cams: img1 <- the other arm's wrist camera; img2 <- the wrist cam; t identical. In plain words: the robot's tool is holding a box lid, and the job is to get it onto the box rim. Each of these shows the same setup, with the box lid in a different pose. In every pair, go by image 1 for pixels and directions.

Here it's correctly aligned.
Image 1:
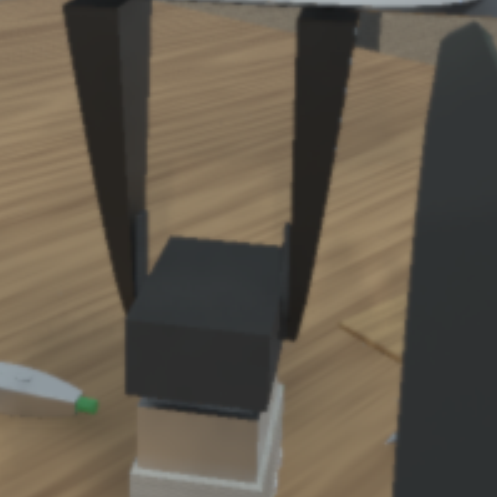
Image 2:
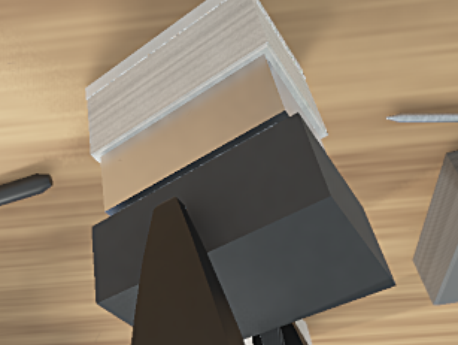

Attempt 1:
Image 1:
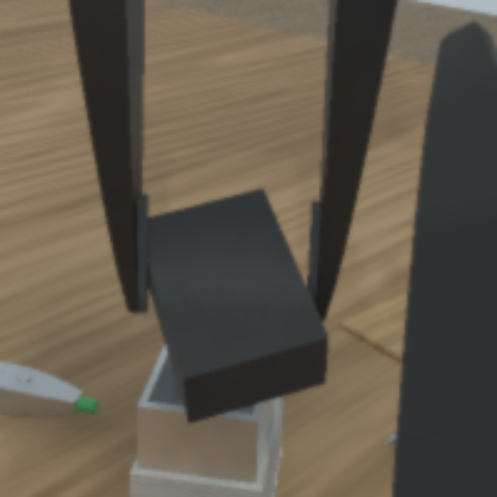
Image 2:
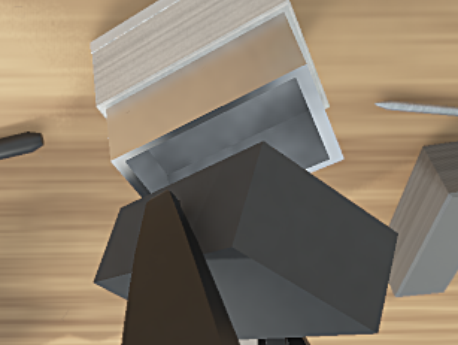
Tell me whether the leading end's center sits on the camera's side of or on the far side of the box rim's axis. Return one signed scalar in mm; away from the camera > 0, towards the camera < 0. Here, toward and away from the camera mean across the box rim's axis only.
-1.6
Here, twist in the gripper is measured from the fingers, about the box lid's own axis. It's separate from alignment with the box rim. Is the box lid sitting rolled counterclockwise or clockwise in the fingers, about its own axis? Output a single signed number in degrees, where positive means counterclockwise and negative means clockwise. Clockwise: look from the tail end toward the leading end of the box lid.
20
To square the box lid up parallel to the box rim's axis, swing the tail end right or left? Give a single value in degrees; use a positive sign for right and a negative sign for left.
3
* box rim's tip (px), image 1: [213, 365]
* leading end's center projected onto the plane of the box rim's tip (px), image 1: [228, 369]
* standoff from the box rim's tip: 13.5 mm

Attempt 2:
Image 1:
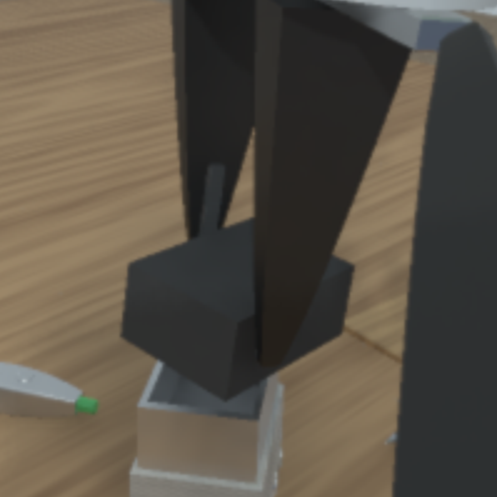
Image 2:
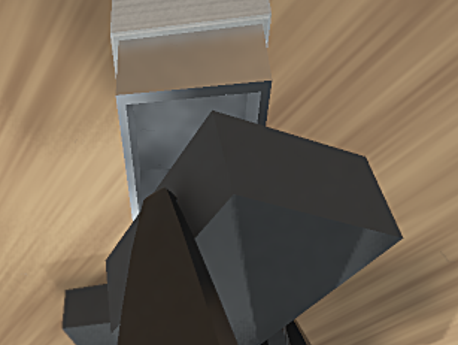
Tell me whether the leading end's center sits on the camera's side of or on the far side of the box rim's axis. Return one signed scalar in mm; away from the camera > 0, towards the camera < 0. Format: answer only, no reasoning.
-4.5
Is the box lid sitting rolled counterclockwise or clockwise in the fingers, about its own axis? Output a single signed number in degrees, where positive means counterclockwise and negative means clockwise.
29
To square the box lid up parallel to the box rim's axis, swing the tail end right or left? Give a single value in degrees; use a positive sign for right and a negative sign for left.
-6
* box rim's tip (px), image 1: [213, 365]
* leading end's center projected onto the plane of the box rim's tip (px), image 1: [233, 376]
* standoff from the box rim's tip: 11.4 mm

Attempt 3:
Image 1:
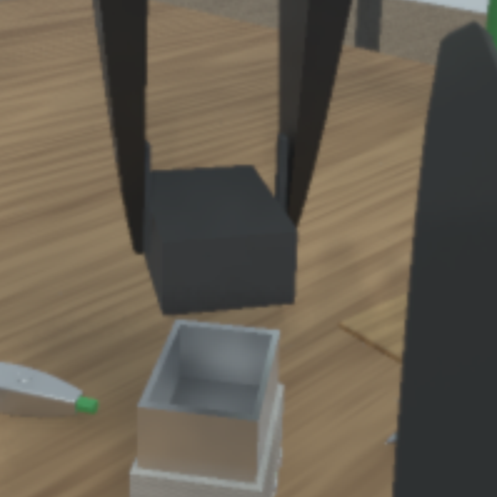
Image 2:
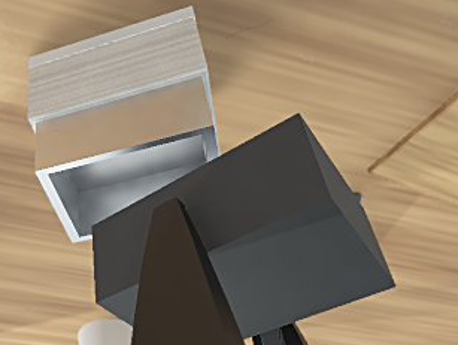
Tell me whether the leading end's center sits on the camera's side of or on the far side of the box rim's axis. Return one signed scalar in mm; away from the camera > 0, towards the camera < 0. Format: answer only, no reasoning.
20.1
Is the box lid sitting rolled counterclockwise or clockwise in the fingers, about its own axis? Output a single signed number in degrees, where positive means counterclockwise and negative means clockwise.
0
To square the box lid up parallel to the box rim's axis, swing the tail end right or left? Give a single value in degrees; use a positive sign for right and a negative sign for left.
0
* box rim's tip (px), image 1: [213, 365]
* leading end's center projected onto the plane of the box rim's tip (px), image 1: [209, 326]
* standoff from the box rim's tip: 18.0 mm

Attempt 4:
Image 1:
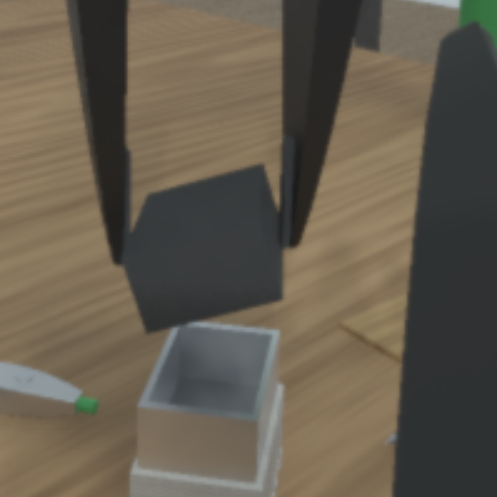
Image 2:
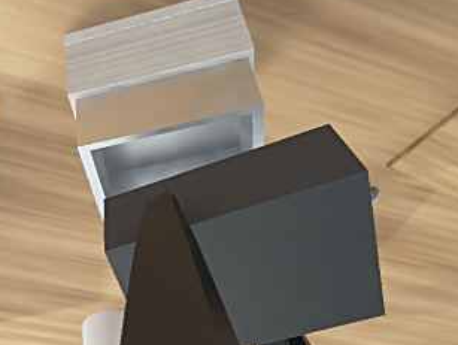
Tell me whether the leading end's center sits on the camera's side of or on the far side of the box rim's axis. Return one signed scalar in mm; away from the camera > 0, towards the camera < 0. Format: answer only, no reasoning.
9.2
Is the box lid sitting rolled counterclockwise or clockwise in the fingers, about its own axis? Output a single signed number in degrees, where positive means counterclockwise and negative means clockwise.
-20
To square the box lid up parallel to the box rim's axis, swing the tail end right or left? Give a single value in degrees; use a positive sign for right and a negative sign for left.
18
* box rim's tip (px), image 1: [213, 365]
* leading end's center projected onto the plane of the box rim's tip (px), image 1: [219, 347]
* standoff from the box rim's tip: 20.7 mm

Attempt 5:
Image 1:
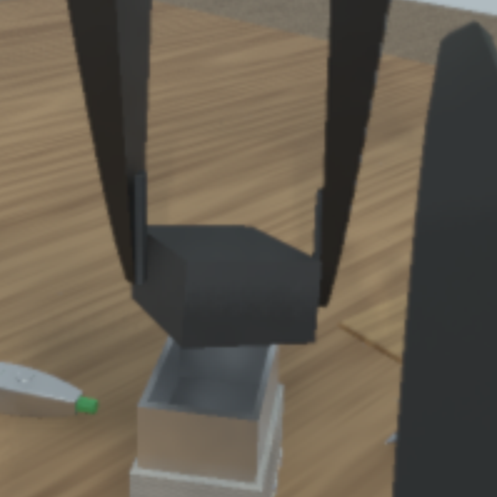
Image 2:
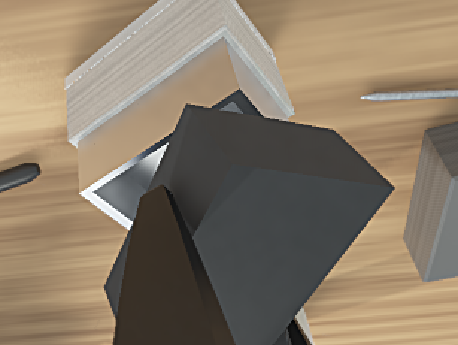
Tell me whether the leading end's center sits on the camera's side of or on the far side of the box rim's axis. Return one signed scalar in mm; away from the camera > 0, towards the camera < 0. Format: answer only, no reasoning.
2.9
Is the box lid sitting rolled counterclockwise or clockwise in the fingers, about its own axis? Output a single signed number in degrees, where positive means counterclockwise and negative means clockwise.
31
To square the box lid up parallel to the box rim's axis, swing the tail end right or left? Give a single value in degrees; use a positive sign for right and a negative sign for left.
-3
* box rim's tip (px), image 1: [213, 365]
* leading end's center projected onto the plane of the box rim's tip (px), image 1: [216, 359]
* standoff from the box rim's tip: 12.0 mm
